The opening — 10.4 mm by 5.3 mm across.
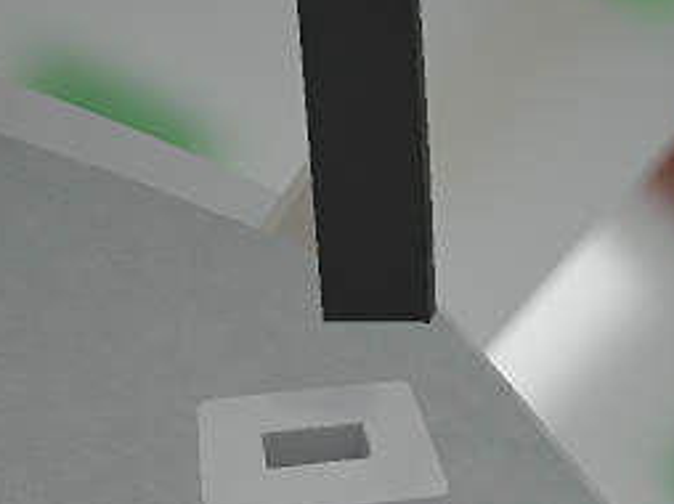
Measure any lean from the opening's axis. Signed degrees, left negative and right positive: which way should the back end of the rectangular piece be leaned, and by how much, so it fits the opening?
+5°
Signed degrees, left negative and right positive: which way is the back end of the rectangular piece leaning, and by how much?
-5°
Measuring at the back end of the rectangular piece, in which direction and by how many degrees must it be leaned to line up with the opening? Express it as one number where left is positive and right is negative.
-5°
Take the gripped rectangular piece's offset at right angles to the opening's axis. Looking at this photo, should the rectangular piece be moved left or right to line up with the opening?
It should be moved left.
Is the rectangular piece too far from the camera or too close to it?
Too far from the camera, by 1 mm.
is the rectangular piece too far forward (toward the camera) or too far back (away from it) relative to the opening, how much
too far back, 1 mm
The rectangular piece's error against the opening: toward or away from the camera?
Away
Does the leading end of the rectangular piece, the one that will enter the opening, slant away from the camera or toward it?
toward
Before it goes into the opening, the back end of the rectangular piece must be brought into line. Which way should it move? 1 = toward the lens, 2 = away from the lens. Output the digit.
1
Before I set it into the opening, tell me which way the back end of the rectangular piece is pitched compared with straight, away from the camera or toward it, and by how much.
Away from the camera by 18°
